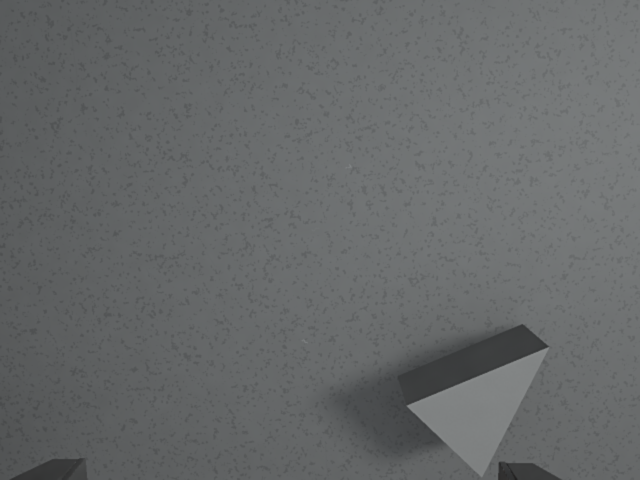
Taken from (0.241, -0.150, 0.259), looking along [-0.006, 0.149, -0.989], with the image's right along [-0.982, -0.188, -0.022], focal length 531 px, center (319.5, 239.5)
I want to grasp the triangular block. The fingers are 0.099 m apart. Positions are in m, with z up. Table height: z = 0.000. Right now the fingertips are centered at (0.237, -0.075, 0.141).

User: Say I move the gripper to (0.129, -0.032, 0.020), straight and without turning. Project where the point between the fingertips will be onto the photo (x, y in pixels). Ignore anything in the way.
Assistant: (513, 447)

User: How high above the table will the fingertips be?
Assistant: 0.020 m

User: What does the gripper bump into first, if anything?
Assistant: Nothing
